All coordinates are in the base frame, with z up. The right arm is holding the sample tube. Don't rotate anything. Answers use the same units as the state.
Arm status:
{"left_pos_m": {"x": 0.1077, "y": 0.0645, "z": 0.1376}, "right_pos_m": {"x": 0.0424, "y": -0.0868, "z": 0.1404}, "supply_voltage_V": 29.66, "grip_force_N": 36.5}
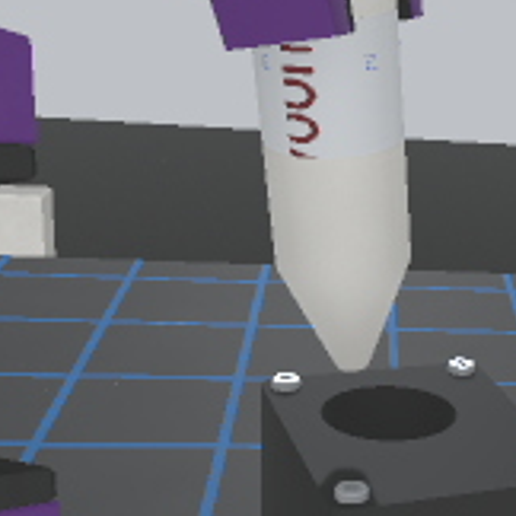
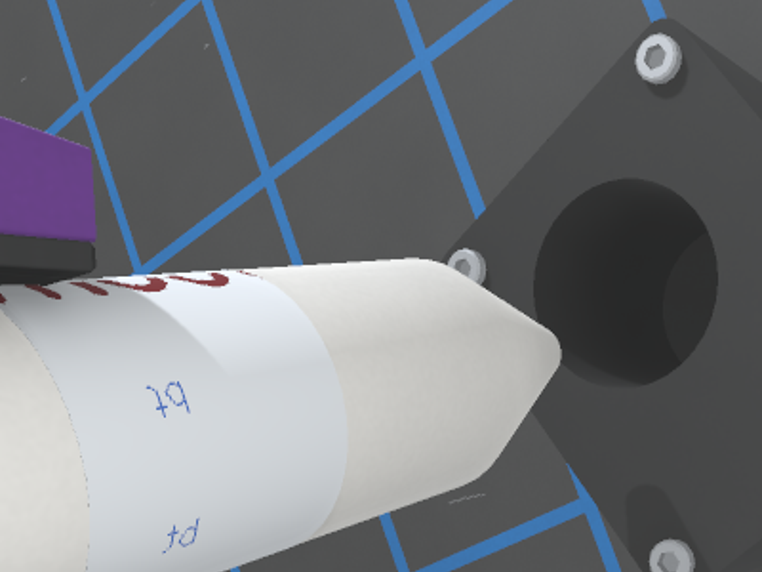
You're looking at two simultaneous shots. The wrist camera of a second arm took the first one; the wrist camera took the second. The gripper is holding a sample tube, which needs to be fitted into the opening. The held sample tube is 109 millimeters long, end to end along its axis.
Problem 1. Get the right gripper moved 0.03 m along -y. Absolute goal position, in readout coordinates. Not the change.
{"x": 0.0424, "y": -0.1168, "z": 0.1404}
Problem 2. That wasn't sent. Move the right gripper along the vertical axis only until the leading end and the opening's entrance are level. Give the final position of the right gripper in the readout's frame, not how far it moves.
{"x": 0.0424, "y": -0.0868, "z": 0.1249}
